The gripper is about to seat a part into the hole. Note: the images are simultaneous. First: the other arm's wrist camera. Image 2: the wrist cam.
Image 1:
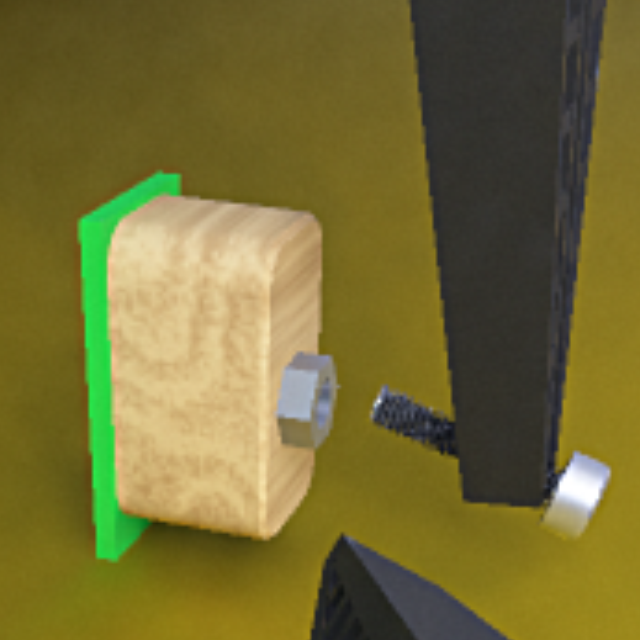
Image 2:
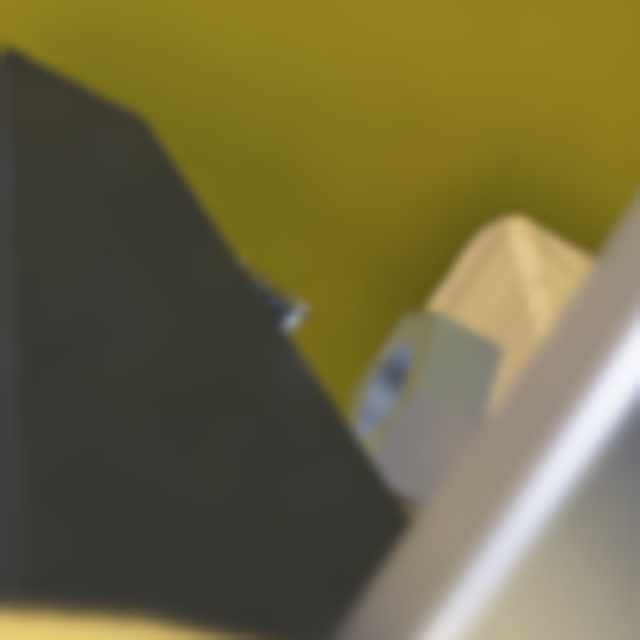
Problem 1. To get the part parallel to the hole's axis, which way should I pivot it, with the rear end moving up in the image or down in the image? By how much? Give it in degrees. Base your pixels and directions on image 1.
16.3 deg up
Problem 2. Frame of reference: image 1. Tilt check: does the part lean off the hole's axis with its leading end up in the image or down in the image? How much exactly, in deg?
16.3 deg up
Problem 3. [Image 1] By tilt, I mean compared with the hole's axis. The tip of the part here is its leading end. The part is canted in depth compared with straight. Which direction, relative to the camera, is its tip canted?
Toward the camera
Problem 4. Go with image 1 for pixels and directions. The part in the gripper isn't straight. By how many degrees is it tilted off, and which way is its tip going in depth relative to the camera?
7.9°, tip toward the camera
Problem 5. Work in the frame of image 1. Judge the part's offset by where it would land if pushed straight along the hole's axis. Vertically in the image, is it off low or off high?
High
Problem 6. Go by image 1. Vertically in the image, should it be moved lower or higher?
Lower
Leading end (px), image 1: (377, 403)
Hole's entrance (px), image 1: (324, 403)
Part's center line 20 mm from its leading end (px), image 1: (474, 449)
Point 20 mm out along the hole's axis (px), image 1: (426, 419)
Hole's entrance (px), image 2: (385, 389)
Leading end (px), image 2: (284, 341)
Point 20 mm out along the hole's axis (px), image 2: (190, 281)
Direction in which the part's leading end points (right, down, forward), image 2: [0.81, 0.55, -0.23]
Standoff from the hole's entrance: 10 mm
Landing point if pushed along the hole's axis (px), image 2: (385, 398)
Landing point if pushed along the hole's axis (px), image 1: (324, 395)
